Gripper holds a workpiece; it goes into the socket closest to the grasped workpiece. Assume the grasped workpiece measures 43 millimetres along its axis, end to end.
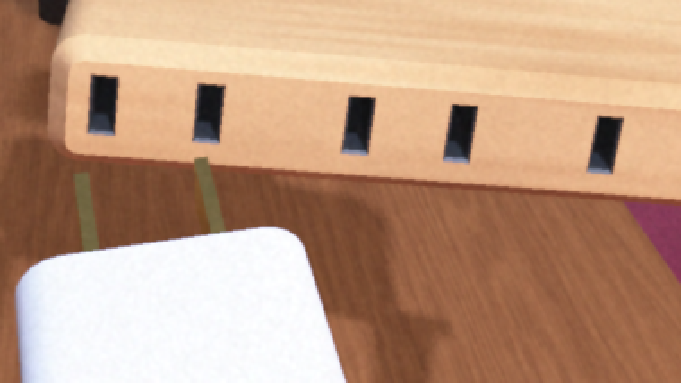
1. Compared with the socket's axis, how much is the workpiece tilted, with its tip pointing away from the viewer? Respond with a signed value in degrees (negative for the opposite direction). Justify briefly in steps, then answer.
Tip at x=142, y=186
20 mm back along its center line: x=165, y=312
If it were straight, that would be at x=124, y=297
The difference has a component of 12.9 px away from the viewer
At about 8.63 px/mm, that's 12.9 / 8.63 = 1.5 mm
Its rear end leans asin(1.5 / 20) = 4° that way, so its tip points toward the viewer
So: -4

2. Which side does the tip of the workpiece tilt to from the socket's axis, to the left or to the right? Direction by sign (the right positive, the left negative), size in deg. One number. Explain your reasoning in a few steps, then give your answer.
Tip at x=142, y=186
20 mm back along its center line: x=165, y=312
If it were straight, that would be at x=124, y=297
The difference has a component of 42.8 px to the right
At about 10.4 px/mm, that's 42.8 / 10.4 = 4.1 mm
Its rear end leans asin(4.1 / 20) = 12° that way, so its tip points to the left
So: -12

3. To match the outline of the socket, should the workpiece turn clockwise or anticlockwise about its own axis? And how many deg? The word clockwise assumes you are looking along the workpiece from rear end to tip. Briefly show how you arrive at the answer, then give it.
Across its tip, its midline runs from x=75, y=195 to x=207, y=177
Matched to the socket, that would run from x=75, y=189 to x=207, y=183
So it's rolled about 6° anticlockwise
So: Clockwise, 6°

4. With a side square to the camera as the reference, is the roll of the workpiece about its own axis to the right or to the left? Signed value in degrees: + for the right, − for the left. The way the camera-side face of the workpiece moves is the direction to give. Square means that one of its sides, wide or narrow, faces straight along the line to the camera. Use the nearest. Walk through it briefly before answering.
Across its tip, its midline runs from x=75, y=195 to x=207, y=177
Square to the camera, that would run from x=76, y=200 to x=207, y=172
So it's rolled about 6° to the right
So: 6

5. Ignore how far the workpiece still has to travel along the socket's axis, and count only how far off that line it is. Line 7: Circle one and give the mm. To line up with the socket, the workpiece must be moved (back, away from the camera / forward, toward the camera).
Back, away from the camera, 2.4 mm

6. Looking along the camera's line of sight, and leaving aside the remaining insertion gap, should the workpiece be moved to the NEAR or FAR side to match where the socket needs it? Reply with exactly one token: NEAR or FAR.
FAR

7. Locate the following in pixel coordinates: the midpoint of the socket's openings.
x=156, y=109

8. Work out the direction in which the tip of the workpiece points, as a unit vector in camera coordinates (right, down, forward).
[-0.26, -0.46, 0.85]

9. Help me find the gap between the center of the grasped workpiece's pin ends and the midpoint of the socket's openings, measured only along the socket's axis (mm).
21.2 mm

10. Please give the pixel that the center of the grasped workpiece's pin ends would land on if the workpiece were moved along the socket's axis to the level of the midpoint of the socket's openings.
x=156, y=92
